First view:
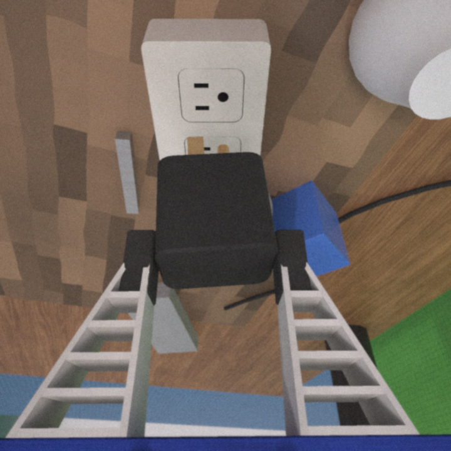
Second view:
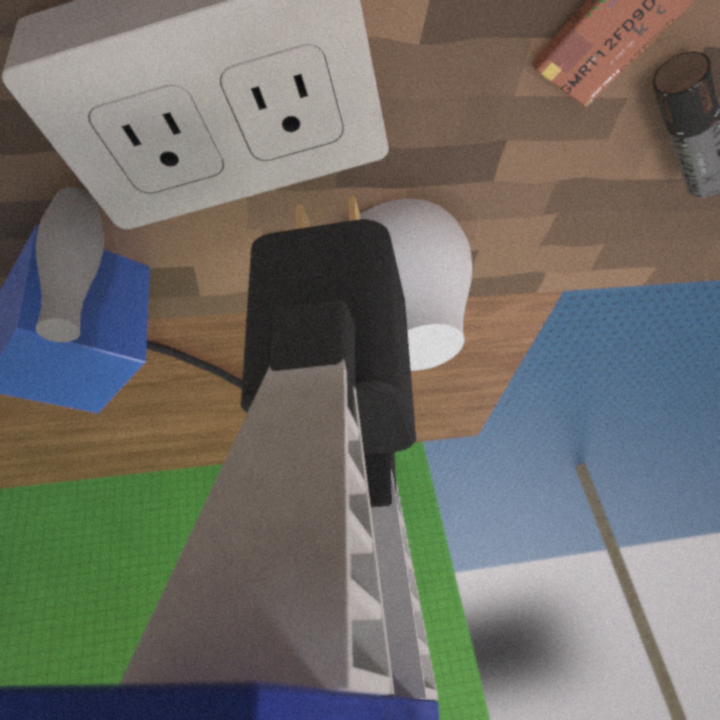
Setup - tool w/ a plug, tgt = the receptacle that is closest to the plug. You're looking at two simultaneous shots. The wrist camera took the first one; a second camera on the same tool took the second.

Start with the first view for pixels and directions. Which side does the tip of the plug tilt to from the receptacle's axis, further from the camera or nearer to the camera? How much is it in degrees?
nearer, 8°

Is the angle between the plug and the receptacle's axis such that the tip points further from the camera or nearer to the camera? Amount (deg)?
nearer, 8°
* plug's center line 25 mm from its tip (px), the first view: (212, 197)
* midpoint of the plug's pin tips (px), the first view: (208, 148)
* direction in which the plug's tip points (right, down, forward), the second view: [-0.03, -0.89, 0.46]
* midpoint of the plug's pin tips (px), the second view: (333, 222)

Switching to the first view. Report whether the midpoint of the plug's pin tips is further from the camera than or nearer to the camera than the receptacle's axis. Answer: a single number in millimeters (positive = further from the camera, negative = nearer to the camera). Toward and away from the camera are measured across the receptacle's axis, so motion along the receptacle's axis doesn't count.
-8

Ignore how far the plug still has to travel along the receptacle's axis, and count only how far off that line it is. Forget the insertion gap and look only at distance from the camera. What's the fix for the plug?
Move it away from the camera.
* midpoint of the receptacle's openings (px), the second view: (285, 107)
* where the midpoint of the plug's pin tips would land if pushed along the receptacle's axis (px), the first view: (210, 83)
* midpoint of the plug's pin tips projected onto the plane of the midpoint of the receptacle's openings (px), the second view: (309, 99)
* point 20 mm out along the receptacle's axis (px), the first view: (211, 119)
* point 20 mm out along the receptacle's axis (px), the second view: (291, 150)
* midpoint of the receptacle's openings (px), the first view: (211, 97)
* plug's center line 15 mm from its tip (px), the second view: (333, 271)
